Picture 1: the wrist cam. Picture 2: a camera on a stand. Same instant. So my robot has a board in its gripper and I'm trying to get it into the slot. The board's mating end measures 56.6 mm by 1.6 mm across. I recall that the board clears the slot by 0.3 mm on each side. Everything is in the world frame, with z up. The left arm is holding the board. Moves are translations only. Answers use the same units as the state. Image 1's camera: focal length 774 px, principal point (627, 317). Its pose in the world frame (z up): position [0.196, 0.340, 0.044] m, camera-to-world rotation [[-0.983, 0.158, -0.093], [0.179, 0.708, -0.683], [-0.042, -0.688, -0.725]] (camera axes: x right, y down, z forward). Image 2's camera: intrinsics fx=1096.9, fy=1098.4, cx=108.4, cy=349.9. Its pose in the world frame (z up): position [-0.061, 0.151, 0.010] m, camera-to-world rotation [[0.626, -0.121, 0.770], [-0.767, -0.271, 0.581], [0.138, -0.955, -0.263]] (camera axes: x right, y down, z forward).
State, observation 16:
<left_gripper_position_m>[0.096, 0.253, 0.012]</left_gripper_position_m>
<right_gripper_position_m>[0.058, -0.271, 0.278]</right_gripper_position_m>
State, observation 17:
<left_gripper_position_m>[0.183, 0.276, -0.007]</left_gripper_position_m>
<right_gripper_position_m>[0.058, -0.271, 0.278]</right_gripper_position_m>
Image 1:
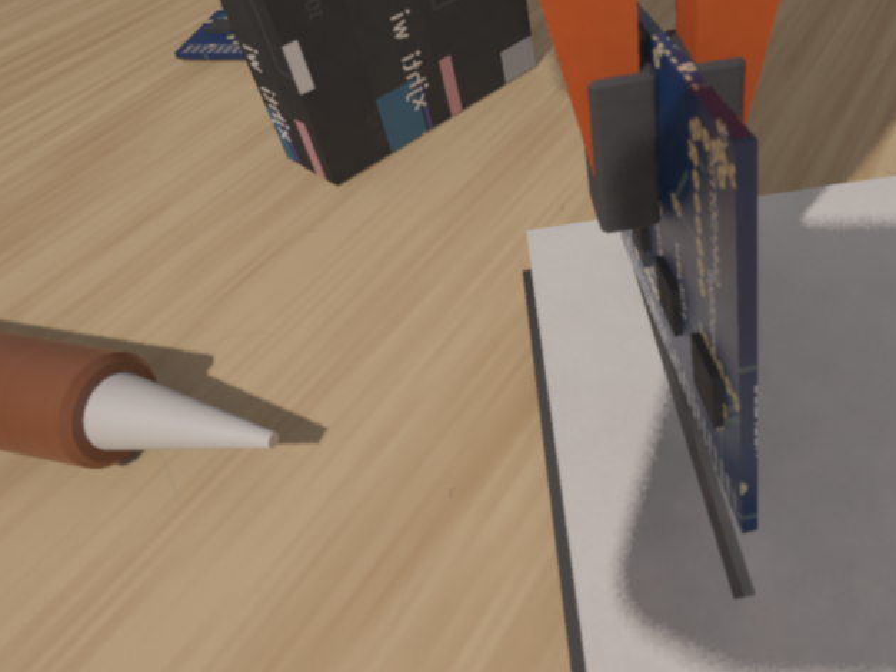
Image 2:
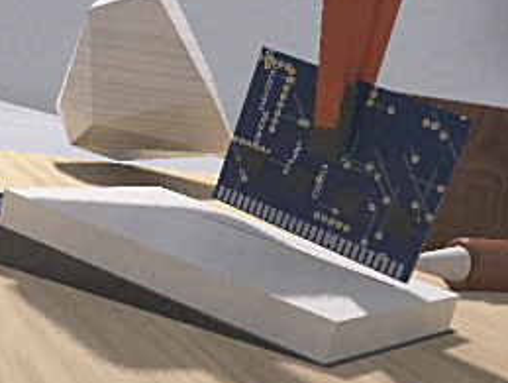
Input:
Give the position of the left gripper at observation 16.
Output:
[0.096, 0.253, 0.012]
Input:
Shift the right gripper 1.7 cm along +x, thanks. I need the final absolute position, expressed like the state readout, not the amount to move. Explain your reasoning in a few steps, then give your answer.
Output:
Now at [0.058, -0.271, 0.278]
Move by [0.017, 0.000, 0.000]
x: 0.058 + 0.017 = 0.075
y: -0.271 + 0.000 = -0.271
z: 0.278 + 0.000 = 0.278
Answer: [0.075, -0.271, 0.278]
